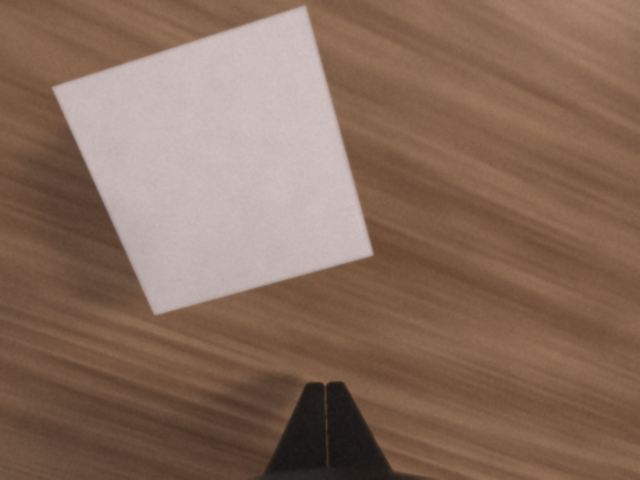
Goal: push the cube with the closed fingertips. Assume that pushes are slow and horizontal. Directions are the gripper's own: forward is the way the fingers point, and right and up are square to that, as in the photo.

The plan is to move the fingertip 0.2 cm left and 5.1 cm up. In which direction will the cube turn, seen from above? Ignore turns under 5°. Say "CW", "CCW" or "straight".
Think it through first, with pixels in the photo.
The push goes from (325, 392) to (309, 176).
In the photo, it goes mostly up.
The center of mass is at (240, 157). Projected to the push's height, it's at (244, 154).
The push's line passes right of the center of mass.
Pushing up, right of the center of mass, turns it counterclockwise.
Answer: CCW

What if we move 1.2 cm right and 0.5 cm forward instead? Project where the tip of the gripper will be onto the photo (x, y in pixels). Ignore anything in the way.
(372, 378)

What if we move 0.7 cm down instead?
(326, 416)
